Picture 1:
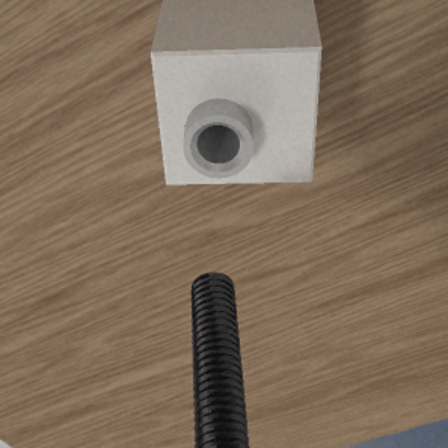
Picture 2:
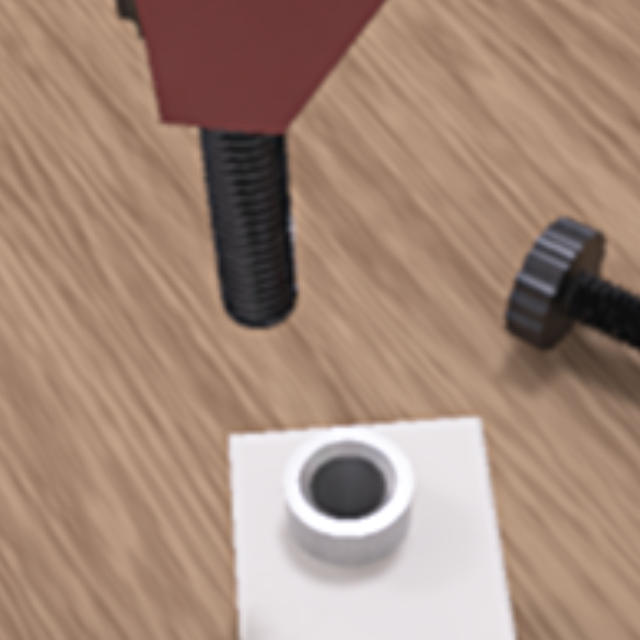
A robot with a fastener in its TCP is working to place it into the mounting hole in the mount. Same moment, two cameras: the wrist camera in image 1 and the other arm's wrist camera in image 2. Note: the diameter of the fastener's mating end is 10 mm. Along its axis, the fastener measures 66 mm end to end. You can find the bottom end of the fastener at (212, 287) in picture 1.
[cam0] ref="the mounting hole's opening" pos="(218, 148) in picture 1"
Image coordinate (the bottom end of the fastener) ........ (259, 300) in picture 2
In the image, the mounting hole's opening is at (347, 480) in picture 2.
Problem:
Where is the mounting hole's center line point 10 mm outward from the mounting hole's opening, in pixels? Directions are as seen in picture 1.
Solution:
(216, 169)

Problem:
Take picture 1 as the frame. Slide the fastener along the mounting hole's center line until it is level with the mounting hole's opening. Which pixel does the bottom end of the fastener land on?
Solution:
(218, 182)

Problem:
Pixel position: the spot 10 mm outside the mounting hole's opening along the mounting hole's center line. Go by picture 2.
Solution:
(346, 440)

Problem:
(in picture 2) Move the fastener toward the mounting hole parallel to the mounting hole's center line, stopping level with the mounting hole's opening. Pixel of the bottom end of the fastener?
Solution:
(276, 483)

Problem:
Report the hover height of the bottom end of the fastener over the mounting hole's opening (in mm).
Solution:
42 mm

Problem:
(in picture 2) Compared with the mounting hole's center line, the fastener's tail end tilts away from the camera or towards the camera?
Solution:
towards

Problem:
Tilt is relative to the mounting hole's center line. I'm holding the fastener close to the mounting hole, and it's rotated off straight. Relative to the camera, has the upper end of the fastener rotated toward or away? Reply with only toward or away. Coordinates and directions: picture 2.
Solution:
toward

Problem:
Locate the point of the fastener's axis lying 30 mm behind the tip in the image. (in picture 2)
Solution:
(244, 149)

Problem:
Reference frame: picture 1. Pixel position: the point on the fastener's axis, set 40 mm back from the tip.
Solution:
(221, 436)
